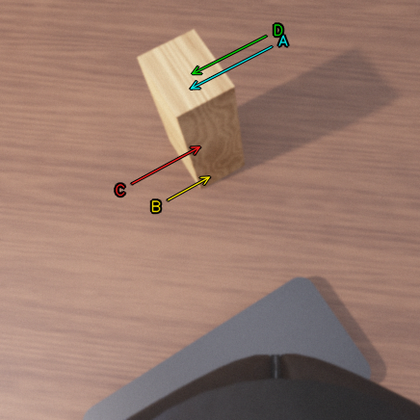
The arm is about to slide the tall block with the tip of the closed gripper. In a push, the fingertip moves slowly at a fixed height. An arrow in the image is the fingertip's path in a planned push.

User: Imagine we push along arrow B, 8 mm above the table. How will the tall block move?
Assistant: It slides, and turns counterclockwise by about 20° (seen from above).

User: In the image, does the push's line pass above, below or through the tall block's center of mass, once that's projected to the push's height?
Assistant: Below it

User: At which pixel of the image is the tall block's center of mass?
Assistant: (197, 118)

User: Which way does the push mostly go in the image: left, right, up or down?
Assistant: right
